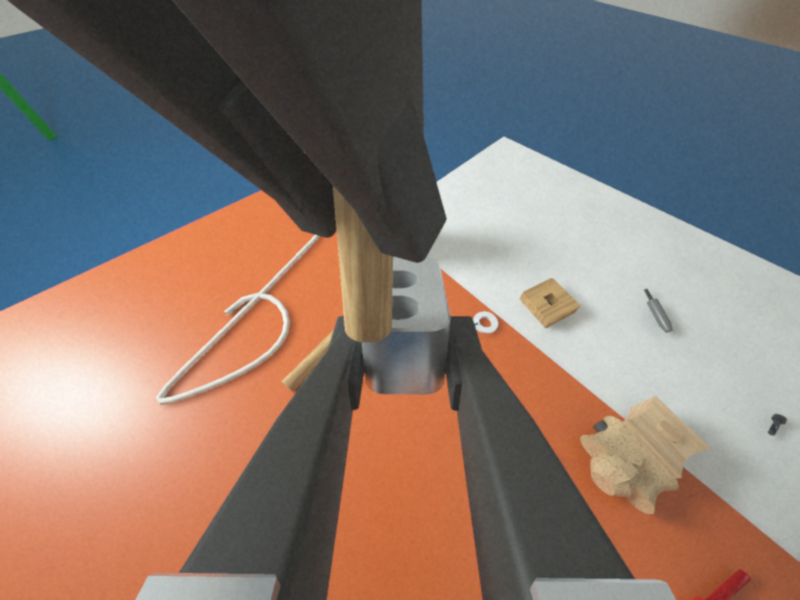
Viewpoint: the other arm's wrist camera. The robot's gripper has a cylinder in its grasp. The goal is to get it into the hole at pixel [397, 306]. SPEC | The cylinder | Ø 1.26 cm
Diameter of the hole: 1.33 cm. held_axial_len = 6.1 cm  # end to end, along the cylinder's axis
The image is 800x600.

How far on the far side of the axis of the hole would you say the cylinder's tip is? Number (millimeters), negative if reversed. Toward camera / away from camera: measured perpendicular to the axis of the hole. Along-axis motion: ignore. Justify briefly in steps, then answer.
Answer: Leading end at (368, 326), hole at (397, 306)
Gap along the axis ≈ 1.0 mm
Pushed straight in, it lands at (368, 329)
Its miss has a component of 21.6 px towards the camera
Scale that way ≈ 2.02 px/mm
Offset = 21.6 / 2.02 = 10.7 mm
=> -10.7
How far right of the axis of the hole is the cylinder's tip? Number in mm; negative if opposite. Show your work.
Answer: Leading end at (368, 326), hole at (397, 306)
Gap along the axis ≈ 1.0 mm
Pushed straight in, it lands at (368, 329)
Its miss has a component of 29.9 px left
Scale that way ≈ 3.51 px/mm
Offset = 29.9 / 3.51 = 8.5 mm
=> -8.5
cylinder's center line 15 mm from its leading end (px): (367, 279)
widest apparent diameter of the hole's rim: 44 px
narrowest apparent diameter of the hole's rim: 24 px
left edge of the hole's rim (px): (375, 307)
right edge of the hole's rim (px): (419, 305)
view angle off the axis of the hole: 57°
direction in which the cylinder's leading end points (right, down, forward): [-0.03, 0.82, 0.56]
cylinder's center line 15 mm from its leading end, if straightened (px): (364, 277)
